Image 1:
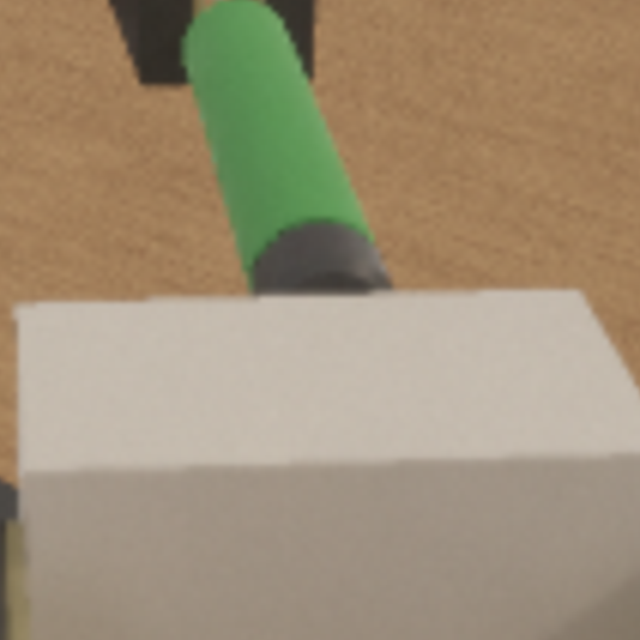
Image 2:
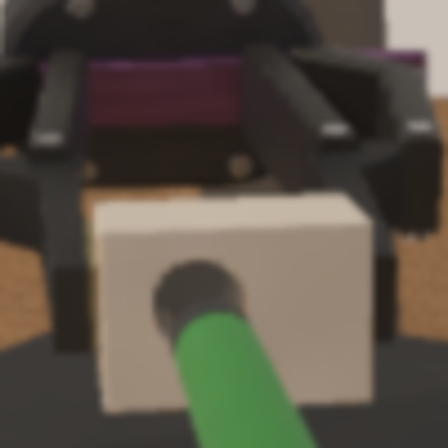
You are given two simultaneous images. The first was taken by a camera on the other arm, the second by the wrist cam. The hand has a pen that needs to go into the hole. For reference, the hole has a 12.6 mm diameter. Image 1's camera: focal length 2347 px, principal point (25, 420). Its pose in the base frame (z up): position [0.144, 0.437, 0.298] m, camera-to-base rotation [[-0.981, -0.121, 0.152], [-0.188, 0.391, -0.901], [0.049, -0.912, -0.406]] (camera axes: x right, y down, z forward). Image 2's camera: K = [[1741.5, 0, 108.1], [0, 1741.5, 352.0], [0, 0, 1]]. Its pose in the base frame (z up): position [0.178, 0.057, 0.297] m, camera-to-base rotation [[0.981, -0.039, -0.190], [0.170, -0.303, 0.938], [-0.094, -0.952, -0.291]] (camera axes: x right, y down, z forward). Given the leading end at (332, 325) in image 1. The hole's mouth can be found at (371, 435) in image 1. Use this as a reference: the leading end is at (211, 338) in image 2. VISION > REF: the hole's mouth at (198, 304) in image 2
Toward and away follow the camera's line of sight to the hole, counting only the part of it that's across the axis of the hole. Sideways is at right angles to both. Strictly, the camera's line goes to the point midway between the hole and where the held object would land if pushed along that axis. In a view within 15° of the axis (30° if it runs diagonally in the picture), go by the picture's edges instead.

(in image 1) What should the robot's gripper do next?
It's lined up and straight, so push it straight in.
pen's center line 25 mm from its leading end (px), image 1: (290, 205)
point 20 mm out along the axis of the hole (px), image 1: (330, 317)
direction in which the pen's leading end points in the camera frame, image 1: [0.03, 0.45, -0.89]
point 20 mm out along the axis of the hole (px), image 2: (212, 339)
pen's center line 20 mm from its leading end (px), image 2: (228, 379)
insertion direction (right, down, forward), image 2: [-0.04, -0.25, 0.97]
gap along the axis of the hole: 18.8 mm
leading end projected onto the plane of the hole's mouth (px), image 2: (198, 305)
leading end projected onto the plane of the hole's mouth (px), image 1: (371, 437)
